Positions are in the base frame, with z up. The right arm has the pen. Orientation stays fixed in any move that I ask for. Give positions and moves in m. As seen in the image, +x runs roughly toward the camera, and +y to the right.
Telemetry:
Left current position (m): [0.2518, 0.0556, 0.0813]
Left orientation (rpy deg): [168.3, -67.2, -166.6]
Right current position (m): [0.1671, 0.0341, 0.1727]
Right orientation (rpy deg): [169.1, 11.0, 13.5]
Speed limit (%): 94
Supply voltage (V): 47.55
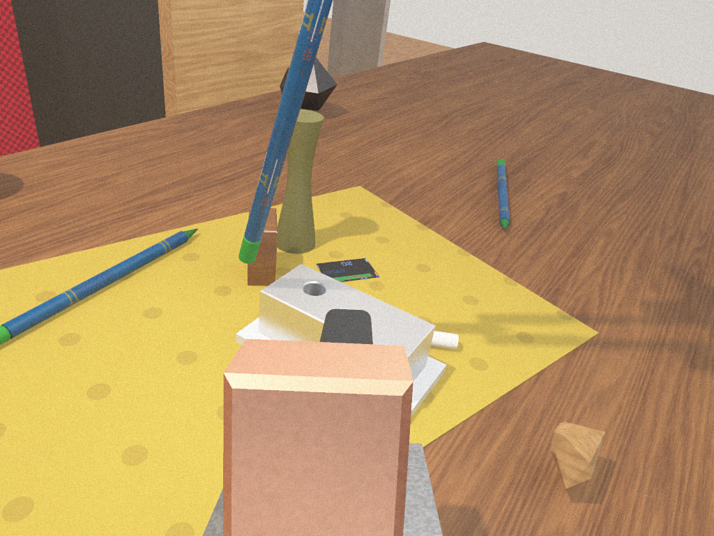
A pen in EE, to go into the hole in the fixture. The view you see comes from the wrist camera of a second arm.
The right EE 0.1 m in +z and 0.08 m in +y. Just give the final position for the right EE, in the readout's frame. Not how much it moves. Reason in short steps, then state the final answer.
Now at [0.1671, 0.0341, 0.1727]
Move by [0.0000, 0.0800, 0.1000]
x: 0.1671 + 0.0000 = 0.1671
y: 0.0341 + 0.0800 = 0.1141
z: 0.1727 + 0.1000 = 0.2727
=> [0.1671, 0.1141, 0.2727]
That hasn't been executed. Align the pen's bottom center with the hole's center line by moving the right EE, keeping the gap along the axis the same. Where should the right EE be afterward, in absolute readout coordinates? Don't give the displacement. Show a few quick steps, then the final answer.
Now at [0.1671, 0.0341, 0.1727]
Move by [-0.0052, 0.0326, 0.0000]
x: 0.1671 - 0.0052 = 0.1619
y: 0.0341 + 0.0326 = 0.0667
z: 0.1727 + 0.0000 = 0.1727
=> [0.1619, 0.0667, 0.1727]
